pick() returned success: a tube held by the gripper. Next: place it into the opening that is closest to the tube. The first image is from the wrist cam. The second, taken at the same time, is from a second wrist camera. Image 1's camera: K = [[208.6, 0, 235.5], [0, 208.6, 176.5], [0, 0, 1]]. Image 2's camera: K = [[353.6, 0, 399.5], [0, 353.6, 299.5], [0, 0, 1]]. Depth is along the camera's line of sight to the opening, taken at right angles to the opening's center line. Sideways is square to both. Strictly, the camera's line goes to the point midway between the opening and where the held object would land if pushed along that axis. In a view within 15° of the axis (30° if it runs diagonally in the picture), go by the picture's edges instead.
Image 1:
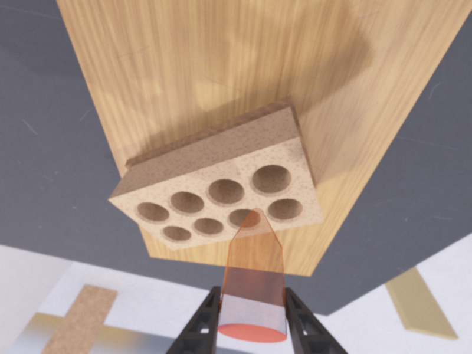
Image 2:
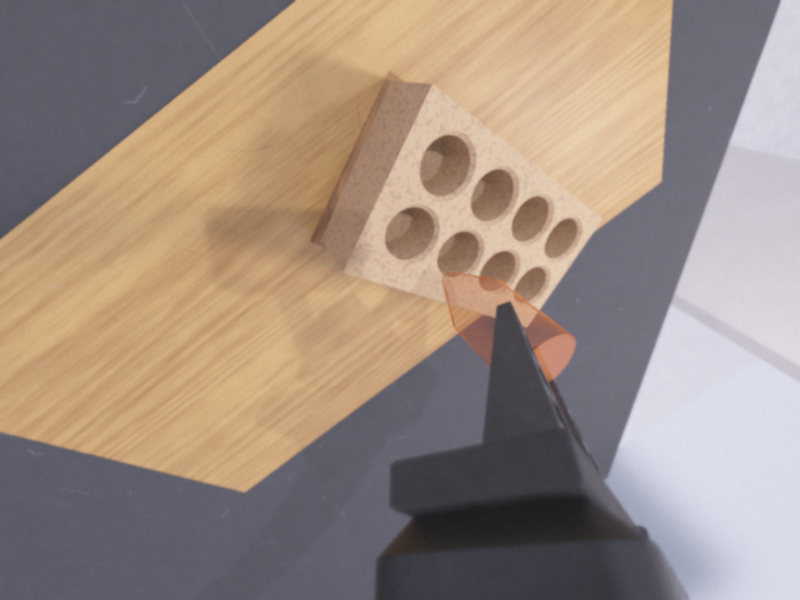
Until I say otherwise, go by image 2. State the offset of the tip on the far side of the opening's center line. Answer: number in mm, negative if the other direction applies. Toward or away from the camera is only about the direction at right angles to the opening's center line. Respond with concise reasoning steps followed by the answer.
Image 2: tip at (447, 277), opening at (412, 235)
Image 1: tip at (257, 211), opening at (271, 181)
Let g be the gap along the axis, d the offset away from image 2's camera, and s the offset downward in image 2
s ≈ 3.8 mm
In image 2 it looks 21.1 mm out along the axis: 0.58 g + 0.81 d - 0.02 s = 21.1
In image 1 it looks -8.7 mm across the axis (right is positive): -1.0 d = -8.7
Solving: g = 24.4 mm, d = 8.7 mm
So: 8.7
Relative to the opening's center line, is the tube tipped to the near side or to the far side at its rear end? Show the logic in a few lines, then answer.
If it were straight, the tube would be seen about 44° from end-on
It's seen about 47° from end-on
Its rear end leans 47 - 44 = 3° to the far side, so its tip points to the near side
So: far side
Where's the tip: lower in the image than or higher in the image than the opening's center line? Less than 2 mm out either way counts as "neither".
lower
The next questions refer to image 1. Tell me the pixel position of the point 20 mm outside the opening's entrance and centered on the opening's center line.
(274, 208)
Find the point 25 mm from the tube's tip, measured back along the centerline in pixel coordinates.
(255, 257)
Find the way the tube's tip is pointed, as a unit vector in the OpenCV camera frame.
[0.11, -0.66, 0.74]
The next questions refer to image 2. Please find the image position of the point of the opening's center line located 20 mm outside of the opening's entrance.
(435, 255)
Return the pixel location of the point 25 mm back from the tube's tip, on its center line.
(487, 314)
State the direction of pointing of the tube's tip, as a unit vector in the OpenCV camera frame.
[-0.45, -0.54, 0.71]
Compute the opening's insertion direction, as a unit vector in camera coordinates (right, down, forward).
[-0.43, -0.50, 0.75]
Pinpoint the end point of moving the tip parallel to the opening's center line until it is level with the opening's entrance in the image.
(418, 252)
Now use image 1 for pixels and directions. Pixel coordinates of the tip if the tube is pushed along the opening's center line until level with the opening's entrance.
(256, 178)
